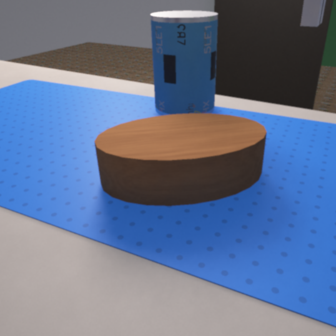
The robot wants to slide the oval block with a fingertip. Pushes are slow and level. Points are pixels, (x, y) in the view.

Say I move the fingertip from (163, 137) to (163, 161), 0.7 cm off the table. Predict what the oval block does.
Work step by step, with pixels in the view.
In the view, it goes mostly down.
The center of mass is at (183, 154). Projected to the push's height, it's at (183, 167).
The push's line passes left of the center of mass.
Pushing down, left of the center of mass, turns it counterclockwise.
Answer: It slides, and turns counterclockwise by about 25° (seen from above).
